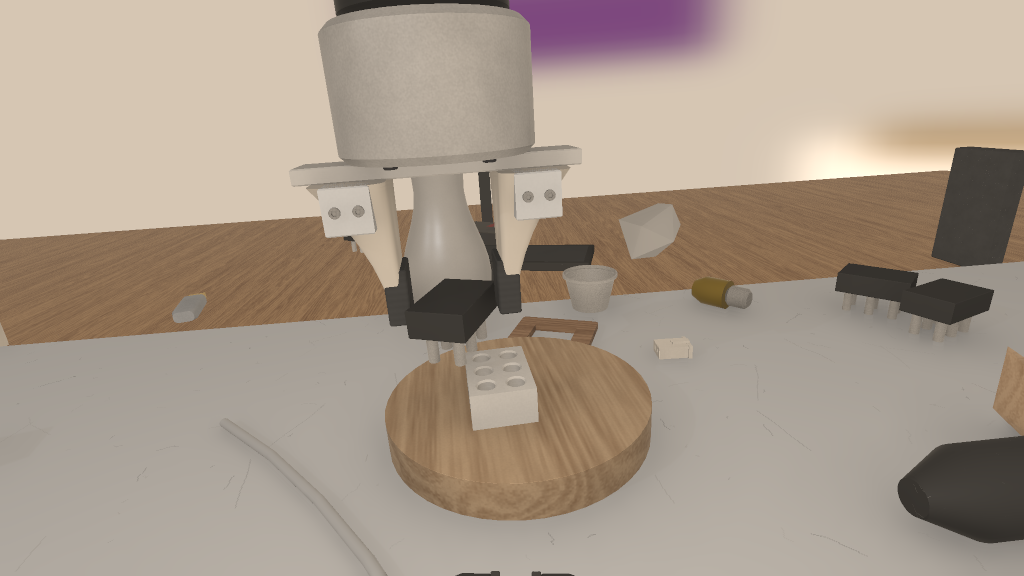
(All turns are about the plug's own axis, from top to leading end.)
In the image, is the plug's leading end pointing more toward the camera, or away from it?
Away

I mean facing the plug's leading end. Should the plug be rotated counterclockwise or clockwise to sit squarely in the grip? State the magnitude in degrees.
Clockwise, 27°

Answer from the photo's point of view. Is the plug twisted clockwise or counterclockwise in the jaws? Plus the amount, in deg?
Clockwise, 27°

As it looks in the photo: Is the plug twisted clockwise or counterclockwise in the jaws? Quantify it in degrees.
Clockwise, 27°
